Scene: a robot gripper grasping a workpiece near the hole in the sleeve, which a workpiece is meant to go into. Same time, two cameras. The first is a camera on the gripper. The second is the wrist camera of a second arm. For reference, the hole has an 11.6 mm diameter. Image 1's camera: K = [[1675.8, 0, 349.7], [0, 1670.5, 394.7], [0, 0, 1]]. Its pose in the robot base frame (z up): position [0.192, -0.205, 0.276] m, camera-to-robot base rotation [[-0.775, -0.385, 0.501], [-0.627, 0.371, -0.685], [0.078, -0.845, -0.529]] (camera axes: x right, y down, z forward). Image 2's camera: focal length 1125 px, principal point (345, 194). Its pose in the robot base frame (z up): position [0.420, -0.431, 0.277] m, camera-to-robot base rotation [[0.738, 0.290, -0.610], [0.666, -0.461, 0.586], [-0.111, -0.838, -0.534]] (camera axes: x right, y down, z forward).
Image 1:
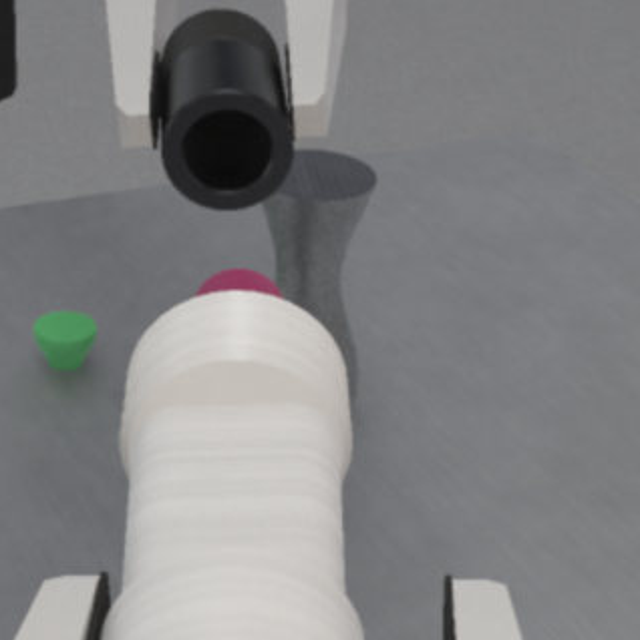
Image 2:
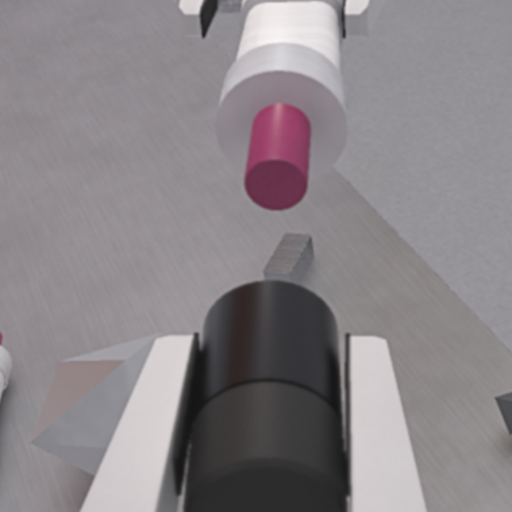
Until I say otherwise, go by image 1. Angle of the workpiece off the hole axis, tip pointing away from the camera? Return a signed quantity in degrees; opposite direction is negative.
1
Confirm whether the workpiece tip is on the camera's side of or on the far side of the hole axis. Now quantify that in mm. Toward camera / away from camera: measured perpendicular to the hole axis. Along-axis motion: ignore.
1.5 mm to the far side
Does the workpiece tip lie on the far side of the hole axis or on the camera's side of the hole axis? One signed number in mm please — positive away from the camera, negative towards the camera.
1.5
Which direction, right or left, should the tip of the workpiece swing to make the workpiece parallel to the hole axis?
Left
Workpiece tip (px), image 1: (239, 307)
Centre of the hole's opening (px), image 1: (227, 152)
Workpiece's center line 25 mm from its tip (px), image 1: (236, 423)
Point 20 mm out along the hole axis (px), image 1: (232, 220)
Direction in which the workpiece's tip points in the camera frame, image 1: [-0.05, -0.52, 0.85]
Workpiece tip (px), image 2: (275, 185)
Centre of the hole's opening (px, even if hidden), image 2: (270, 333)
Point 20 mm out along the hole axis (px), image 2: (273, 246)
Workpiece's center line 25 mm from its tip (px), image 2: (283, 109)
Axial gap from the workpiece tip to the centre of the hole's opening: 39.2 mm
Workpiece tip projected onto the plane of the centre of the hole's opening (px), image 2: (271, 341)
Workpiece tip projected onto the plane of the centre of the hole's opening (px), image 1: (227, 162)
